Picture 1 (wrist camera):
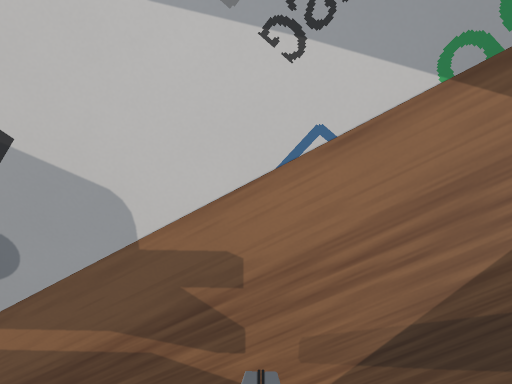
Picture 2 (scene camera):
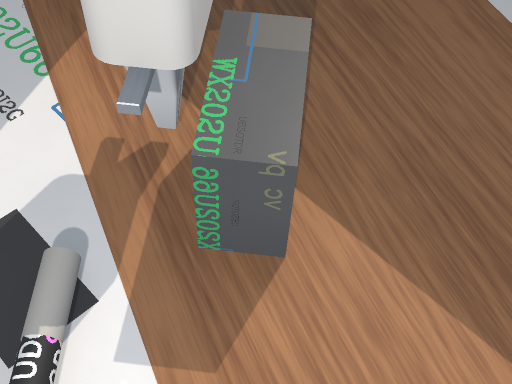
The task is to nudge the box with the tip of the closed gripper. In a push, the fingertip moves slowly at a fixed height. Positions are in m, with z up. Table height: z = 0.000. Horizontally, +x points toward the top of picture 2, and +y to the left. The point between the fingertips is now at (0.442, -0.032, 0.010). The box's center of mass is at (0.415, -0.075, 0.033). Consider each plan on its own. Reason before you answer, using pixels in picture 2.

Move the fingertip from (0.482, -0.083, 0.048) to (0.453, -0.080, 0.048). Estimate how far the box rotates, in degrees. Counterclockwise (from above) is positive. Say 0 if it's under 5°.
Center of mass: (254, 133)
Path: (271, 14) to (265, 53)
The line of the push goes through the center of mass.
That leaves almost no lever to turn it.
Answer: 0

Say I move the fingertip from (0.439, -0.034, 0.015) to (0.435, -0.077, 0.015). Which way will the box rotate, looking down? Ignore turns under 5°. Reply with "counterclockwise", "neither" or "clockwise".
Center of mass: (254, 133)
Path: (172, 120) to (257, 128)
Looking along the push, its line passes 0.020 m left of the center of mass.
Pushing on the left turns it clockwise.
Answer: clockwise

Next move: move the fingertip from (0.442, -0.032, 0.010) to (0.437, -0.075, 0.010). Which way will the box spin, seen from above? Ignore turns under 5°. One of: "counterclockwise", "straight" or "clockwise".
Center of mass: (254, 133)
Path: (168, 123) to (252, 132)
Looking along the push, its line passes 0.021 m left of the center of mass.
Pushing on the left turns it clockwise.
Answer: clockwise

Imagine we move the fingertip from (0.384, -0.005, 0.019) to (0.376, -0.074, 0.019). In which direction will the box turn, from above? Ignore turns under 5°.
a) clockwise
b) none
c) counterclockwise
Center of mass: (254, 133)
Path: (95, 203) to (250, 221)
Looking along the push, its line passes 0.039 m right of the center of mass.
Pushing on the right turns it counterclockwise.
Answer: c

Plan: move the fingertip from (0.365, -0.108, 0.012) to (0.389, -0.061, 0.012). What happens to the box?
Center of mass: (254, 133)
Path: (327, 251) to (222, 205)
Looking along the push, its line passes 0.030 m left of the center of mass.
Pushing on the left turns it clockwise.
Answer: It slides, and turns clockwise by about 45° (seen from above).
